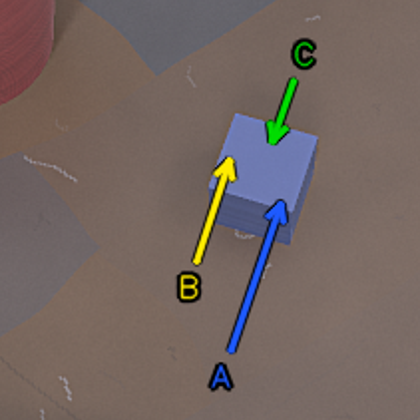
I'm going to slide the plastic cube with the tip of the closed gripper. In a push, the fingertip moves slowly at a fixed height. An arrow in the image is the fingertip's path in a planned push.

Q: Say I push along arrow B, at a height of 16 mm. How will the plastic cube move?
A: It slides, and turns clockwise by about 55° (seen from above).
